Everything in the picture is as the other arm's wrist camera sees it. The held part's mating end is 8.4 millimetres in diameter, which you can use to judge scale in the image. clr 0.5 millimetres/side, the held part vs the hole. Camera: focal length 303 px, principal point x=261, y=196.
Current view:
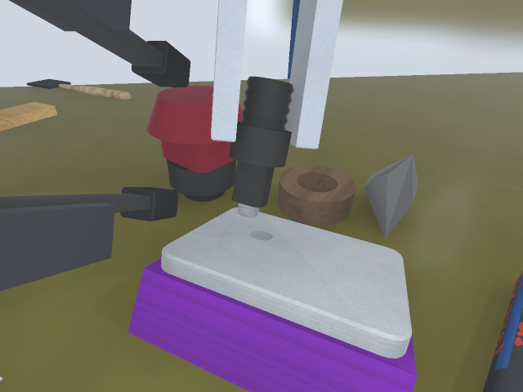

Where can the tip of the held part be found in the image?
x=247, y=213

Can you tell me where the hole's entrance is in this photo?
x=261, y=235

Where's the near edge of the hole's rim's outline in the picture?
x=261, y=240

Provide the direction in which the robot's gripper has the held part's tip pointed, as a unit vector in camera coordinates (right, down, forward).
[-0.18, 0.95, 0.27]

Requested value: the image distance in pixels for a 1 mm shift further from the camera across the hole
1.0

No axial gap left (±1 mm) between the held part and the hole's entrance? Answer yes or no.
No

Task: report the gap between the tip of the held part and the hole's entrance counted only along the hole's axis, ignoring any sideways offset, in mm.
10.1 mm

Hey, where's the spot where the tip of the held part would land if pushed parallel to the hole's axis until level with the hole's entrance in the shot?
x=244, y=236

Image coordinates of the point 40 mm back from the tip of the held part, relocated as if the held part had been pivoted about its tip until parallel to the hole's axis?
x=262, y=109

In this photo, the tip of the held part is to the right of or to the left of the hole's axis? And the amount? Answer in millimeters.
Left, 7.0 mm

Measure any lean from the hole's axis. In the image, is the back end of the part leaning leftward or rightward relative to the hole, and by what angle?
Rightward, 2.0°

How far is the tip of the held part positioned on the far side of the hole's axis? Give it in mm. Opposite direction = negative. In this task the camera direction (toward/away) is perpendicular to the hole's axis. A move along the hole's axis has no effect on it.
-4.1

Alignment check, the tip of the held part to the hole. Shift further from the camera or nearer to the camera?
Further
